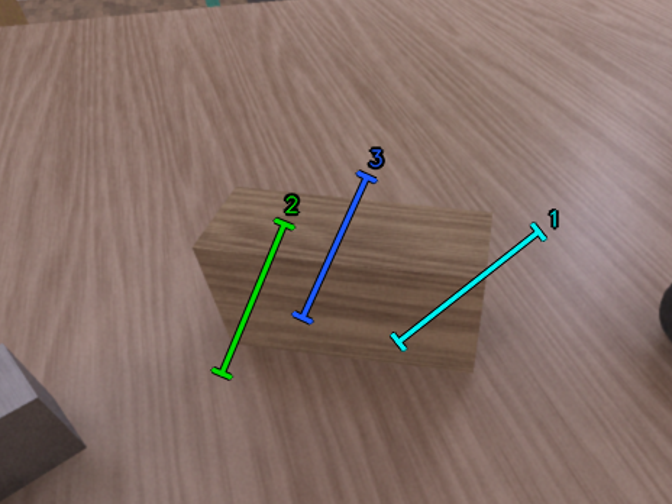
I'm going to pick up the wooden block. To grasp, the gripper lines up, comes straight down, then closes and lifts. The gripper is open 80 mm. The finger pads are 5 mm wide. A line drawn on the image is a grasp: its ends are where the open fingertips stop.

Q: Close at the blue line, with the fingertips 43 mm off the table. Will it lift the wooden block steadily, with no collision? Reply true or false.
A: true
